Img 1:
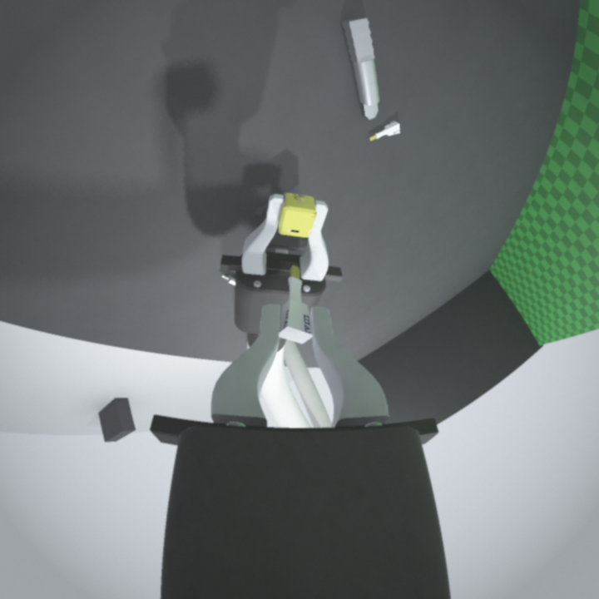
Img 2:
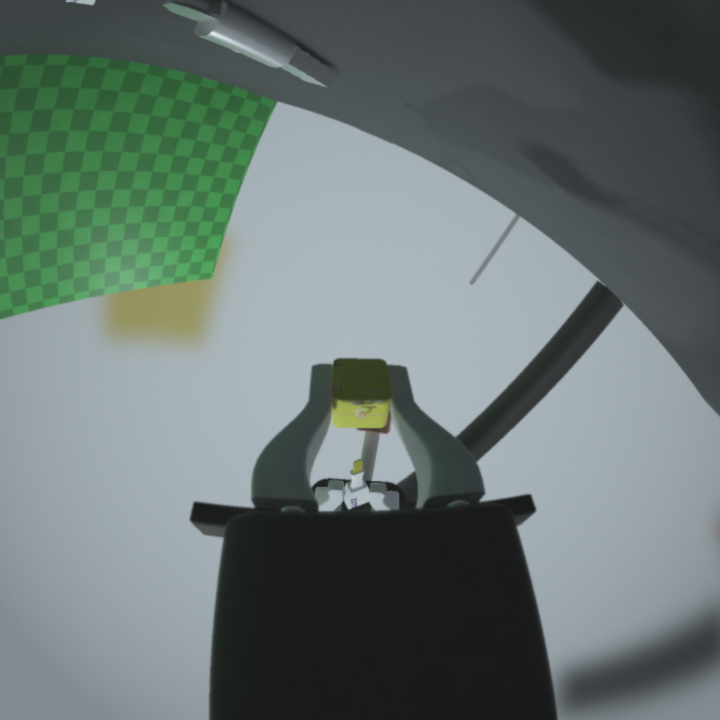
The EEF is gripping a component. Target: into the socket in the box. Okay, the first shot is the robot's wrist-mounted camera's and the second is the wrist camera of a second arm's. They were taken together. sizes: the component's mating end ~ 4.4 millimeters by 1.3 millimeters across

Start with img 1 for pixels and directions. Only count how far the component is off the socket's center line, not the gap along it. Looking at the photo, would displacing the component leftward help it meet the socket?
No
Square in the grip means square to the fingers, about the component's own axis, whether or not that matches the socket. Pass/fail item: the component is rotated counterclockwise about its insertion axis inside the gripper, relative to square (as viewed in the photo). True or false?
False
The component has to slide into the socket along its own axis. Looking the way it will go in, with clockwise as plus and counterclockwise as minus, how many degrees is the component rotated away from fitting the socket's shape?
+21°
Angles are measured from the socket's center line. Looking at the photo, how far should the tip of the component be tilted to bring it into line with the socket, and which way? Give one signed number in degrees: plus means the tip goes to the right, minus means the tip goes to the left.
-3°
